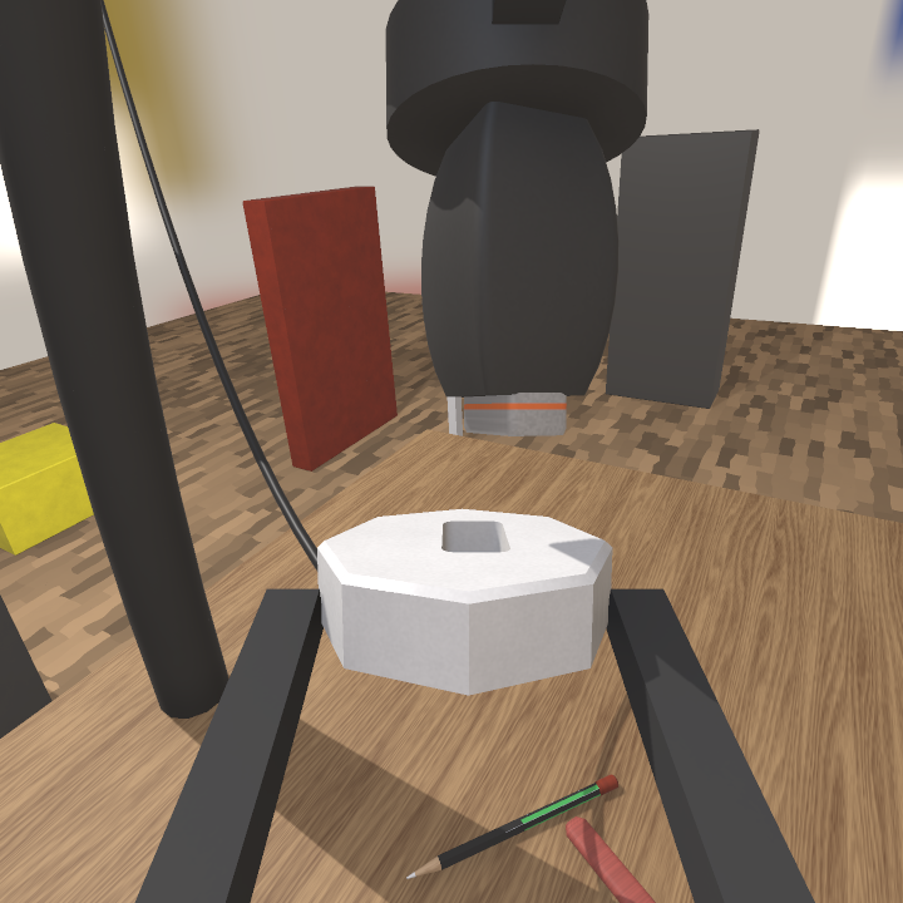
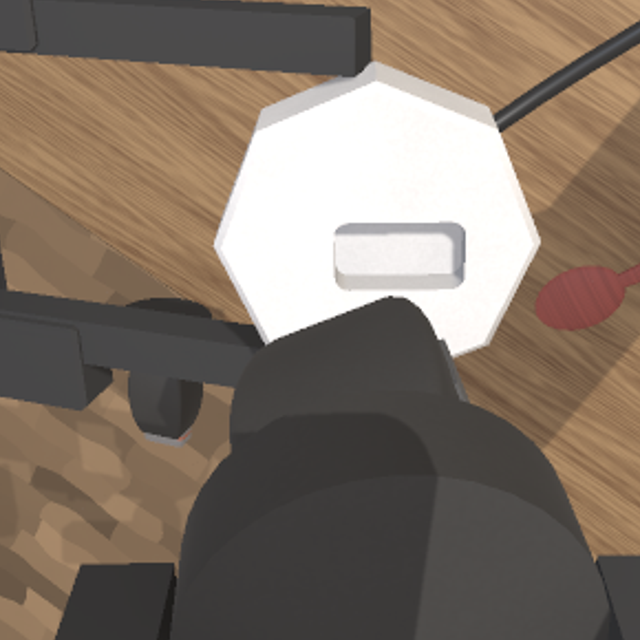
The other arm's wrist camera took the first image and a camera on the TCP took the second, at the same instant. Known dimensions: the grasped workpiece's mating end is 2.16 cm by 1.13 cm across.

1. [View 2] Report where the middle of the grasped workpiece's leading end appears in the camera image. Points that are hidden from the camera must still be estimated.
(350, 347)
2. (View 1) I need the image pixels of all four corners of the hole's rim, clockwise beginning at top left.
(443, 521), (501, 521), (511, 552), (441, 552)
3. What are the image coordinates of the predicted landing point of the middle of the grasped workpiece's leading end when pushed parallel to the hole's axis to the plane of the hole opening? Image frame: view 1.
(510, 547)
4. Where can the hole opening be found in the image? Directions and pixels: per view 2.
(399, 256)
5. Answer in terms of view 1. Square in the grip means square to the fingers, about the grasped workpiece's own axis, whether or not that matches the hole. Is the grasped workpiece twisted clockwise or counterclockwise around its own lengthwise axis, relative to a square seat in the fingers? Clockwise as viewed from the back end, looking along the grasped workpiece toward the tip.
Counterclockwise
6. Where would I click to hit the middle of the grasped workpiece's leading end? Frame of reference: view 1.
(511, 433)
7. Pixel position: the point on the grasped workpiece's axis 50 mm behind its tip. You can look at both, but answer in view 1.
(513, 153)
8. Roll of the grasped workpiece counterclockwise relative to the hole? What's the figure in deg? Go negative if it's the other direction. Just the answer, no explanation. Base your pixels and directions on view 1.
21
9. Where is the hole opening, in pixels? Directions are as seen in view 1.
(474, 535)
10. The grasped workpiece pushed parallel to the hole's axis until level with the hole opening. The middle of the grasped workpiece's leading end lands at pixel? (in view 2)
(350, 290)
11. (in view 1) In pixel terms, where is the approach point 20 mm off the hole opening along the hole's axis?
(474, 437)
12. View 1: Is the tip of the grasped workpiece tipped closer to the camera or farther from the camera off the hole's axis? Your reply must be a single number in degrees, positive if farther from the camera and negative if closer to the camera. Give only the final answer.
-4
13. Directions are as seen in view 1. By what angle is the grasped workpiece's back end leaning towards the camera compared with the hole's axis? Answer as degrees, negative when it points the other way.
-4
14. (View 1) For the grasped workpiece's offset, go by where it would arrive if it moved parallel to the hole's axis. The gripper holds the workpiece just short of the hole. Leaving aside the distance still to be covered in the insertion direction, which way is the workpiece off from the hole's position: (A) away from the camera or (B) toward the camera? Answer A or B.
B
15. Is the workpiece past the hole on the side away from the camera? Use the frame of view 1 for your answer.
No
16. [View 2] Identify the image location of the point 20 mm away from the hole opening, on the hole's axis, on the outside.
(404, 306)
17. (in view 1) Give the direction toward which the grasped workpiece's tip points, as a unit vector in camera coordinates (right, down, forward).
[0.00, 1.00, 0.07]
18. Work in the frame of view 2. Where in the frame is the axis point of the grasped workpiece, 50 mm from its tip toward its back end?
(376, 542)
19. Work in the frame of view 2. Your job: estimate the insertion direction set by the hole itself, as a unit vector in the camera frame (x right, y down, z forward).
[-0.02, -0.44, 0.90]
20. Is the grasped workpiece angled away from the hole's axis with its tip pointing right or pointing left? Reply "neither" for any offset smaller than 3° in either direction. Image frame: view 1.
neither
